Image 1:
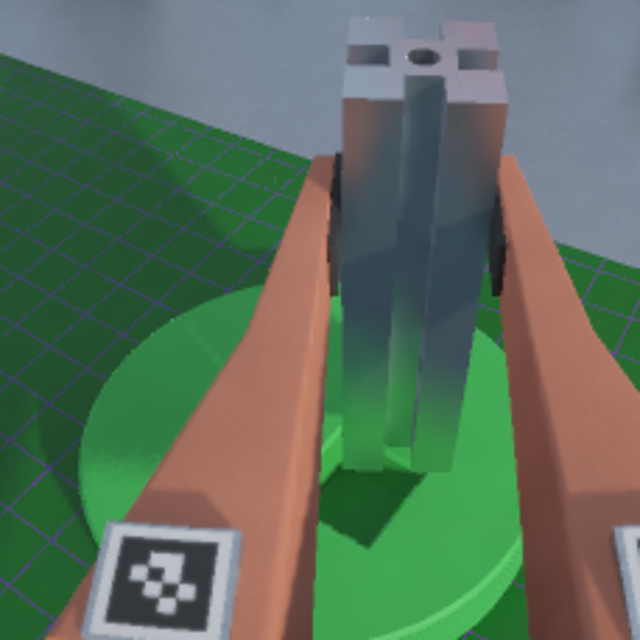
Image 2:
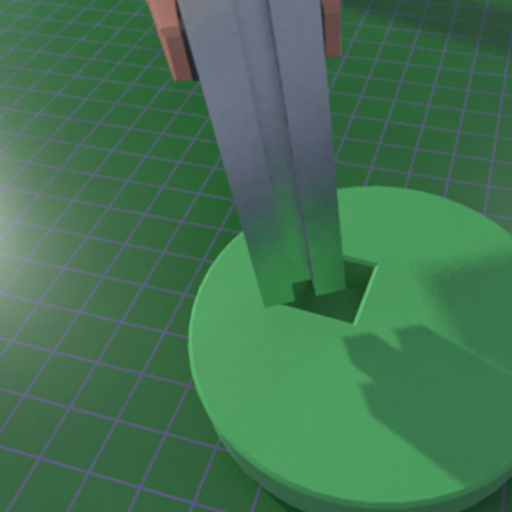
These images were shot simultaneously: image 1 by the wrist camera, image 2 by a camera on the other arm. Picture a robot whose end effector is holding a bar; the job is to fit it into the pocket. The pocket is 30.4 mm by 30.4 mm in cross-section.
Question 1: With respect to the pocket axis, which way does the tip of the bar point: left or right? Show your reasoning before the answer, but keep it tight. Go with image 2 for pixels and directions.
Tip at (297, 268)
50 mm back along its center line: (277, 160)
If it were straight, that would be at (285, 164)
The difference has a component of 7.8 px left
At about 3.29 px/mm, that's 7.8 / 3.29 = 2.4 mm
Its upper end leans asin(2.4 / 50) = 3° that way, so its tip points right
Answer: Right

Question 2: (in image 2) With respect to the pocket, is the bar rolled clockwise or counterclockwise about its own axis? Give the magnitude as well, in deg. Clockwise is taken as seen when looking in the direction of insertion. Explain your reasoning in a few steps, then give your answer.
Across its tip, its midline runs from (258, 277) to (336, 259)
Matched to the pocket, that would run from (261, 260) to (335, 276)
So it's rolled about 32° counterclockwise
Answer: 32° counterclockwise

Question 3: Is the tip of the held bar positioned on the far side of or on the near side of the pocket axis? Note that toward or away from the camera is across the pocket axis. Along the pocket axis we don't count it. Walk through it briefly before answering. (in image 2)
Image 2: tip at (297, 268), pocket at (329, 283)
Image 1: tip at (397, 427), pocket at (353, 484)
Let g be the gap along the axis, d the offset away from image 2's camera, and s the offset to the right in image 2
s ≈ -12.1 mm
In image 2 it looks 6.3 mm out along the axis: 0.61 g + 0.79 d + 0.03 s = 6.3
In image 1 it looks 15.9 mm out along the axis: 0.56 g - 0.81 d + 0.19 s = 15.9
Solving: g = 21.1 mm, d = -7.9 mm
Answer: Near side

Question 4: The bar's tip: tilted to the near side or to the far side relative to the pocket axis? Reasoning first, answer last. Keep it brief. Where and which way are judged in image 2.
Tip at (297, 268)
50 mm back along its center line: (277, 160)
If it were straight, that would be at (285, 164)
The difference has a component of 5.2 px to the far side
At about 2.16 px/mm, that's 5.2 / 2.16 = 2.4 mm
Its upper end leans asin(2.4 / 50) = 3° that way, so its tip points to the near side
Answer: Near side
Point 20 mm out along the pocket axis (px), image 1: (351, 446)
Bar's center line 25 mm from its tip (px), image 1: (401, 375)
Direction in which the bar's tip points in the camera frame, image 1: [-0.04, 0.79, 0.61]
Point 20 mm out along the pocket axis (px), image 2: (328, 252)
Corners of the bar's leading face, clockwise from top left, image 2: (253, 249), (327, 232), (345, 289), (264, 307)
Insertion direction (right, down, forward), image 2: [0.03, 0.60, 0.80]
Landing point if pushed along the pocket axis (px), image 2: (301, 301)
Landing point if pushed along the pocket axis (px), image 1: (397, 469)
